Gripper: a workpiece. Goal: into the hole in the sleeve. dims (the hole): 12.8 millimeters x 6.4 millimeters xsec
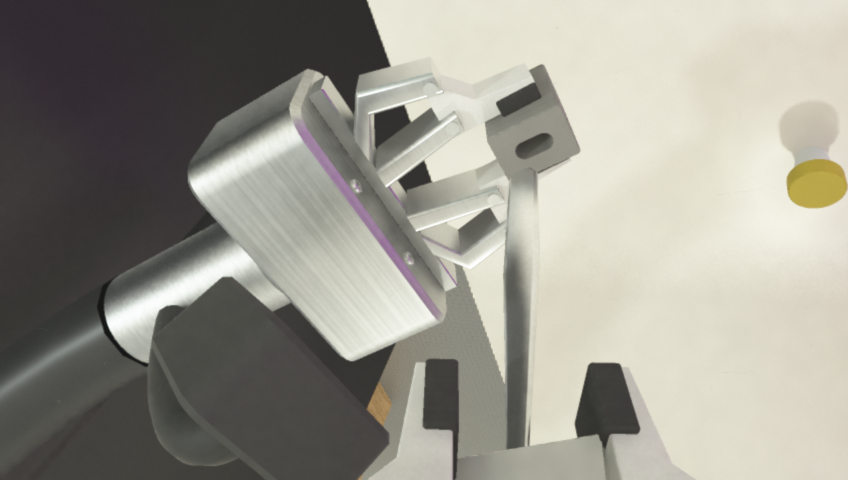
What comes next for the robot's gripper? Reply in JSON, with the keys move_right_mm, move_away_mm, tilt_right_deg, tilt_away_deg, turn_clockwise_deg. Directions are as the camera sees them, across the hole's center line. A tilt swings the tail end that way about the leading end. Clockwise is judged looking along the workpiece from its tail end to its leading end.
{"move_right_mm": 5.1, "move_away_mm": -1.6, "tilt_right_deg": 7, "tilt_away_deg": 1, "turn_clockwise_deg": -3}

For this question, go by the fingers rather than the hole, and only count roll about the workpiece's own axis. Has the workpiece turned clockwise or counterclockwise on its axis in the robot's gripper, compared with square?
counterclockwise

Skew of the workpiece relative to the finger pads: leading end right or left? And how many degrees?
6° right
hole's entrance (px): [534, 146]
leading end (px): [523, 172]
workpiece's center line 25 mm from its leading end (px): [522, 217]
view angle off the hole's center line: 28°
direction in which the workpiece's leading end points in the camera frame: [0.13, -0.58, 0.80]
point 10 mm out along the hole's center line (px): [538, 160]
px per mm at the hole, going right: 3.2
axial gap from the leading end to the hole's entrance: 11.7 mm
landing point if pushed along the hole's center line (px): [519, 154]
